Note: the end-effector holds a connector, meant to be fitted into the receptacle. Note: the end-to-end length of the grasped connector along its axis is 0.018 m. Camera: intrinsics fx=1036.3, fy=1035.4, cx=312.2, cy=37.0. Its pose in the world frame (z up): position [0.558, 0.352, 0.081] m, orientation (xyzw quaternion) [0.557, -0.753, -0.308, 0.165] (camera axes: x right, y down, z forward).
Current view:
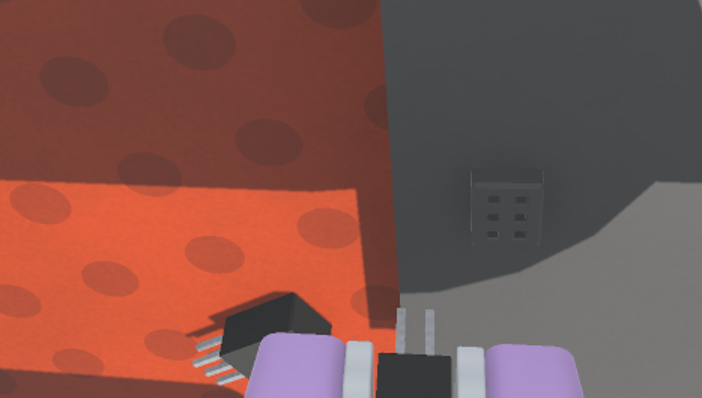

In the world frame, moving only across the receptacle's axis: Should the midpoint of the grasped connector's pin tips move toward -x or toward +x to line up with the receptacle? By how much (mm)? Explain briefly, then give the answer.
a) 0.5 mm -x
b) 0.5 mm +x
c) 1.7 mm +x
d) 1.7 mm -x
Move to the right ≈ 8.6 mm, along [-0.23, -0.97, 0.00]
Move further from the camera ≈ -3.8 mm, along [-0.97, 0.23, 0.00]
x: 8.6 × -0.23 + -3.8 × -0.97 = 1.7 mm
So: c
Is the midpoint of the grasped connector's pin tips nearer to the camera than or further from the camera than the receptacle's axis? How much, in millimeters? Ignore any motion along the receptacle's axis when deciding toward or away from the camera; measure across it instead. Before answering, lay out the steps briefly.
Leading end at (415, 331), receptacle at (506, 218)
Gap along the axis ≈ 10.1 mm
Pushed straight in, it lands at (417, 243)
Its miss has a component of 25.2 px further from the camera
Scale that way ≈ 6.64 px/mm
Offset = 25.2 / 6.64 = 3.8 mm
So: 3.8 mm further
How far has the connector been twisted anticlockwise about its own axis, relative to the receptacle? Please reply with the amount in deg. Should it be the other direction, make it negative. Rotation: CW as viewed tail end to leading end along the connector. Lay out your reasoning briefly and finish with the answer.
Across its leading end, its midline runs from (396, 330) to (433, 332)
Matched to the receptacle, that would run from (396, 330) to (433, 331)
So it's rolled about 2° clockwise
So: -2
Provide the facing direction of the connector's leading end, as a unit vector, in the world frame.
[-0.13, 0.04, -0.99]
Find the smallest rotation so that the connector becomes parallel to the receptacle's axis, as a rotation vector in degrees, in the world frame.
[-2, -7, 0]
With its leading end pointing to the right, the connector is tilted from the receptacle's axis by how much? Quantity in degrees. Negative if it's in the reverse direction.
-1
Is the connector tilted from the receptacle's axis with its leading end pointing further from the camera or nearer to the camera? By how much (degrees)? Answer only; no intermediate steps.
8° further
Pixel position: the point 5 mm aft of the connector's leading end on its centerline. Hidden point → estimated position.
(414, 376)
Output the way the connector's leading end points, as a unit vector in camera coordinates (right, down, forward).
[0.10, -0.54, 0.83]
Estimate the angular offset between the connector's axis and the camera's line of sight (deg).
49
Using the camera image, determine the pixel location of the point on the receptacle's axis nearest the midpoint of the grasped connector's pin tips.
(512, 308)
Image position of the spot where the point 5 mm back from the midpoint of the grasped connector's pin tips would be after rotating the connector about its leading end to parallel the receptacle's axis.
(414, 380)
